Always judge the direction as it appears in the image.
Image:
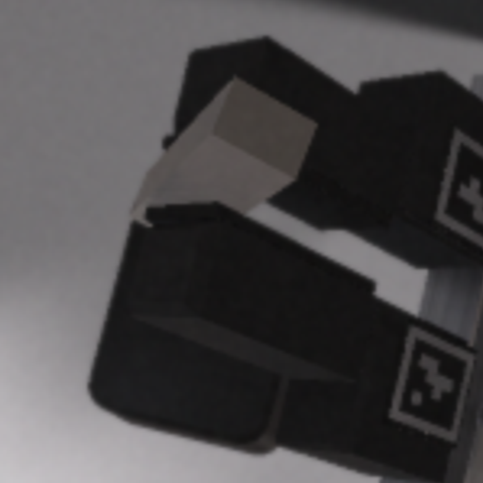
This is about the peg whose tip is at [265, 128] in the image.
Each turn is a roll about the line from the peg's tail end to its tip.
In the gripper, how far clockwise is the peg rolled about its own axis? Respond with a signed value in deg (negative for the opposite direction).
7
